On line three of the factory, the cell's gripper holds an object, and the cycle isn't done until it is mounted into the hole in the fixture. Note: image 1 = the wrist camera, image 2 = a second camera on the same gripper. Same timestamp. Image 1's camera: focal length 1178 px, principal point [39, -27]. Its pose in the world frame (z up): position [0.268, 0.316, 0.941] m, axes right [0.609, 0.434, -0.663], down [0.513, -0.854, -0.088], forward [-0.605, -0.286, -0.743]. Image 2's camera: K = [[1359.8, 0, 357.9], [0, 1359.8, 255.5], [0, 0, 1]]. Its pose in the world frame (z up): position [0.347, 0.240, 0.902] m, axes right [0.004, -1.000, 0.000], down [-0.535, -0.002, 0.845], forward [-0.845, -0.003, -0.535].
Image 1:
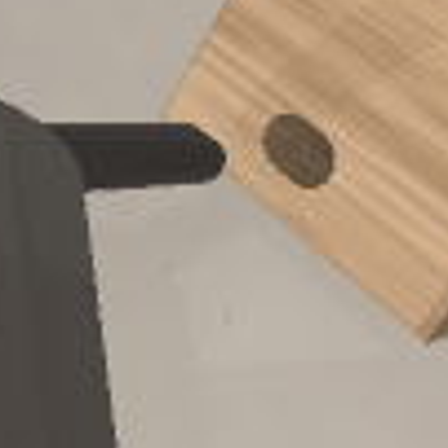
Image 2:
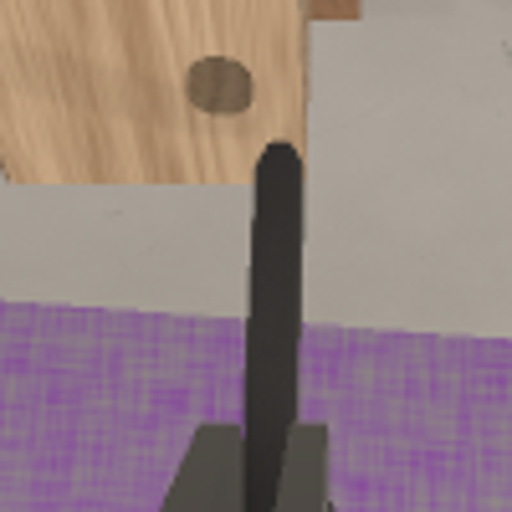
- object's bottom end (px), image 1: [209, 152]
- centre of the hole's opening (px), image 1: [298, 150]
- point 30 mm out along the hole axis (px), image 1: [185, 156]
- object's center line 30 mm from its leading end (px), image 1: [88, 157]
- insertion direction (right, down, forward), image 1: [0.66, 0.09, 0.74]
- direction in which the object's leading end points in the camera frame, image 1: [0.66, 0.09, 0.74]
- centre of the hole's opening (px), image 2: [219, 87]
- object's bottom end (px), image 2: [280, 153]
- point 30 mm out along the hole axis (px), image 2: [207, 268]
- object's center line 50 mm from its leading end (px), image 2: [268, 472]
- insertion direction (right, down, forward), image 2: [0.00, -0.84, 0.54]
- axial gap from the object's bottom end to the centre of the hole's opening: 3.6 mm
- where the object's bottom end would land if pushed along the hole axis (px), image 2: [281, 134]
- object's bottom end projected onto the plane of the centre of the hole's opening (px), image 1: [222, 151]
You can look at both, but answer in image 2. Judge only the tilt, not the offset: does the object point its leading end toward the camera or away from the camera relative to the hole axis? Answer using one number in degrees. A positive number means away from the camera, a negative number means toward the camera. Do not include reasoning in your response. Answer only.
0
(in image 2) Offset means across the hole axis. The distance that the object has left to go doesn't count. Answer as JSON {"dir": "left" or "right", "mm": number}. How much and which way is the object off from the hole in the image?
{"dir": "right", "mm": 9.2}
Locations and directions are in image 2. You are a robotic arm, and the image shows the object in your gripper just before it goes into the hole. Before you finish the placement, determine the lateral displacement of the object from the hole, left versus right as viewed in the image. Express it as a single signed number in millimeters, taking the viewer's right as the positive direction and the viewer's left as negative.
+9.2 mm
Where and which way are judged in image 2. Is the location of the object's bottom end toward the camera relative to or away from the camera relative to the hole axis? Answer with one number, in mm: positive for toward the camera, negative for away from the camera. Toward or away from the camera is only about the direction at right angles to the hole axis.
-9.9
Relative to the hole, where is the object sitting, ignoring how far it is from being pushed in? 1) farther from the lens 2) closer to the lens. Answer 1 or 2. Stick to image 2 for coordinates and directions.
1
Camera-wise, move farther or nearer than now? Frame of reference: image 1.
Nearer
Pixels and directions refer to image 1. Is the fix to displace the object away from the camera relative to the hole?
No
